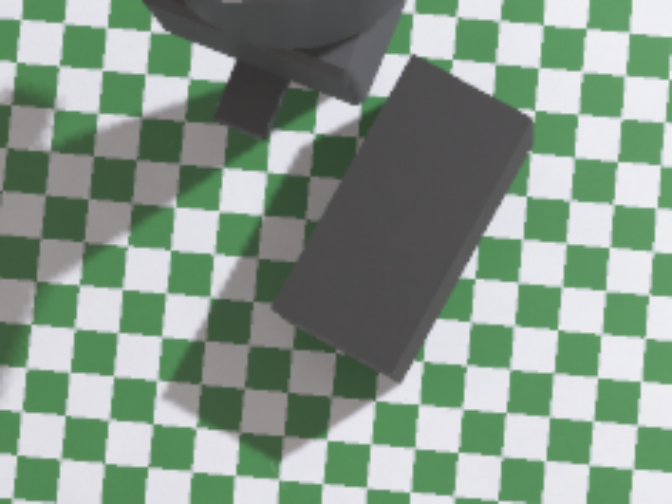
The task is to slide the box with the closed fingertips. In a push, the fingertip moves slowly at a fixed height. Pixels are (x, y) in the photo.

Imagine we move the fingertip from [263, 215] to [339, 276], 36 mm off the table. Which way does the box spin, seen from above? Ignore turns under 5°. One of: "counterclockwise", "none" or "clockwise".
counterclockwise
